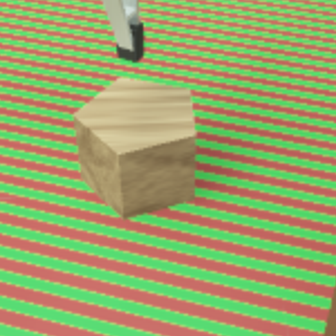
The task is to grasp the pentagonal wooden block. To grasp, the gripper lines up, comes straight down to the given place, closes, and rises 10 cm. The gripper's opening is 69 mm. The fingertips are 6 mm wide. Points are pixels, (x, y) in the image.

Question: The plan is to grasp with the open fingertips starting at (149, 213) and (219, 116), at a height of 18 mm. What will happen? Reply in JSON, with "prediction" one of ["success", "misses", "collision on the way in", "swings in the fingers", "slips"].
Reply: {"prediction": "slips"}
